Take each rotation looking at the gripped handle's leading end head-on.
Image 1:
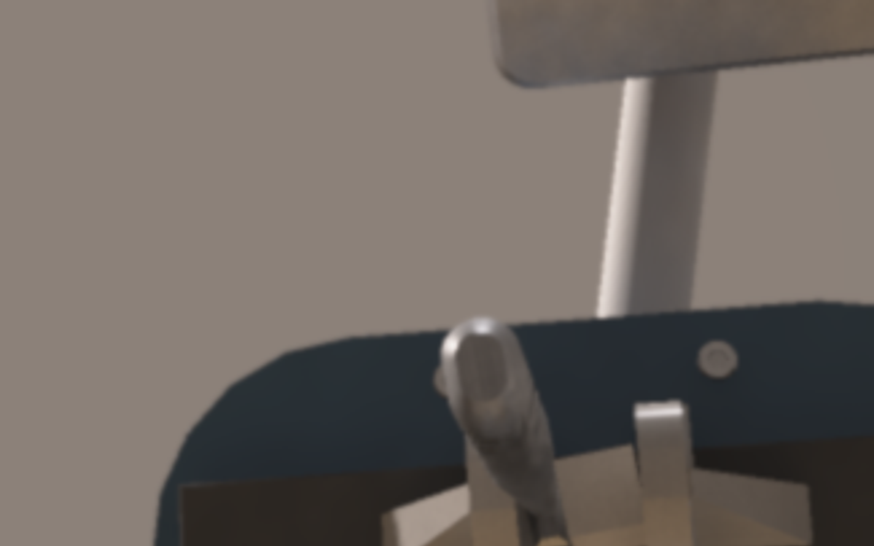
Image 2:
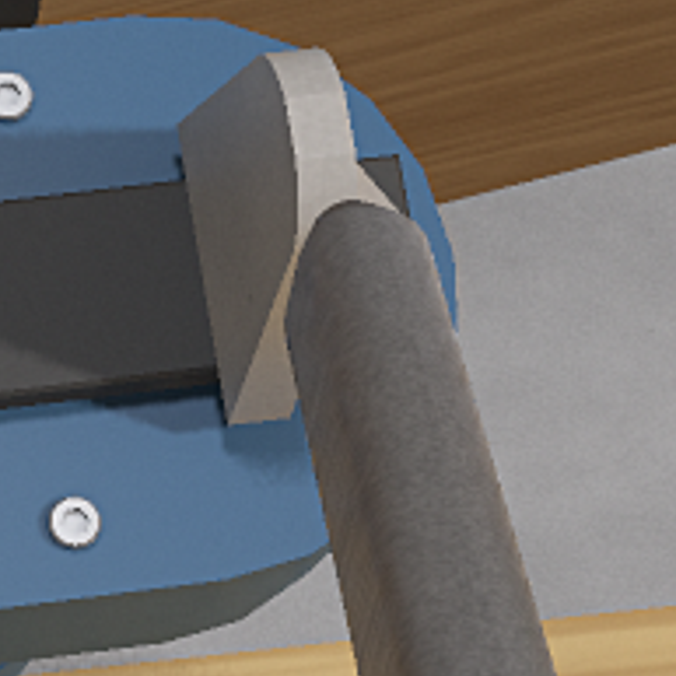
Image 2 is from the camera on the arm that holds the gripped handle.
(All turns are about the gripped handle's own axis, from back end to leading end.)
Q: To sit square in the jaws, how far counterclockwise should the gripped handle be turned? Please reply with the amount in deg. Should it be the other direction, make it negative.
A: -7
